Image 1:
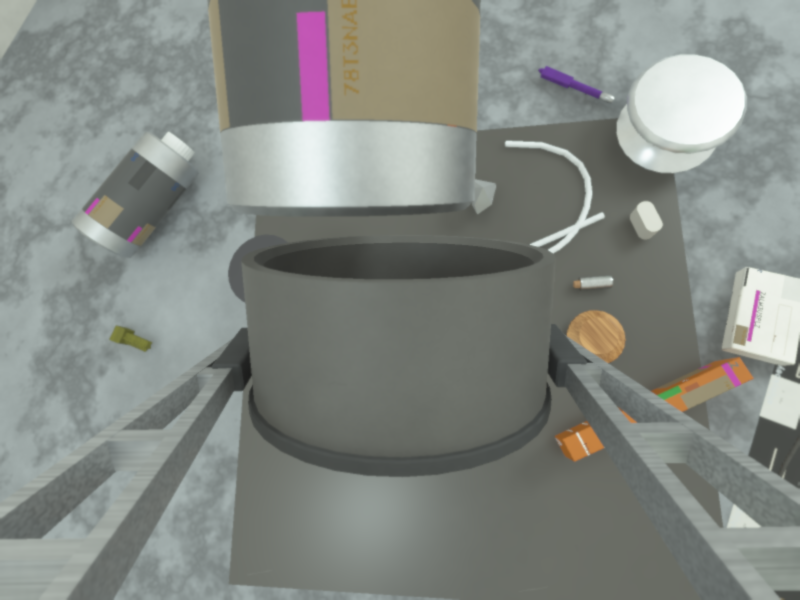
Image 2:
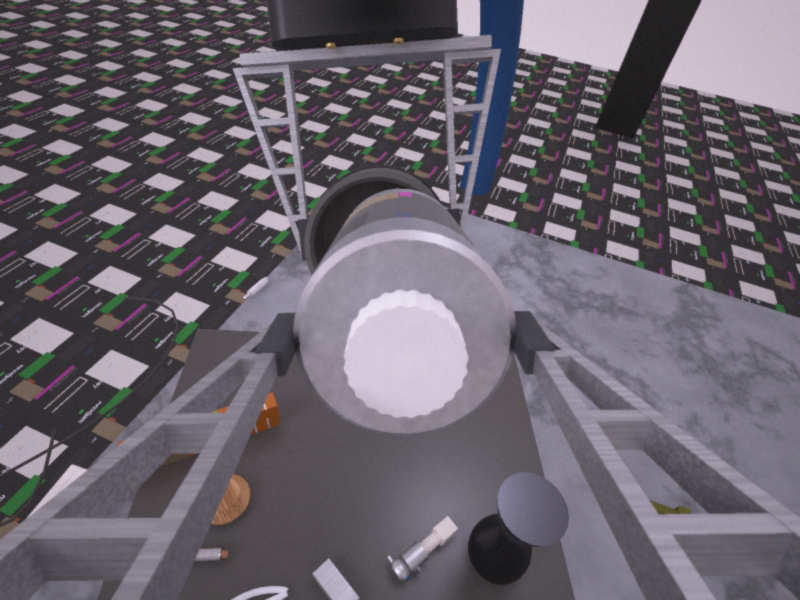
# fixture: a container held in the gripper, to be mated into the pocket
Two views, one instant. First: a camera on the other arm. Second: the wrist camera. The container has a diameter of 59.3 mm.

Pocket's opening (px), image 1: (398, 251)
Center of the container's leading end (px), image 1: (354, 208)
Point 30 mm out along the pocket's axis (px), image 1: (397, 128)
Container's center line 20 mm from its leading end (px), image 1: (351, 123)
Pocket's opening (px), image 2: (379, 248)
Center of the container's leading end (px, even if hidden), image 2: (400, 249)
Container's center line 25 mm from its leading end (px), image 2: (401, 261)
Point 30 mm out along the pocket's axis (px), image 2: (376, 262)
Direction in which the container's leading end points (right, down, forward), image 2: [-0.01, -0.32, 0.95]
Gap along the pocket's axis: 1.10 cm
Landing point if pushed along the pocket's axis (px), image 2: (400, 244)
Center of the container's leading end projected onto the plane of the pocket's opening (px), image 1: (355, 252)
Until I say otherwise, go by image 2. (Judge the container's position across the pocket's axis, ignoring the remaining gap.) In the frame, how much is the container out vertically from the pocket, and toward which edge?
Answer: 1.7 mm, toward the top edge
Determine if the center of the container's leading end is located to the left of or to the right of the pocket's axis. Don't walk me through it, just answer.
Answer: Right
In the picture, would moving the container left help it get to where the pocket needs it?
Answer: Yes
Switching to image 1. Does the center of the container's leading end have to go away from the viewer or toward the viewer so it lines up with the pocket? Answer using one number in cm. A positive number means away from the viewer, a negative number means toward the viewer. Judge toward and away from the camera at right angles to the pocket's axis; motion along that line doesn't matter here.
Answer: 0.06
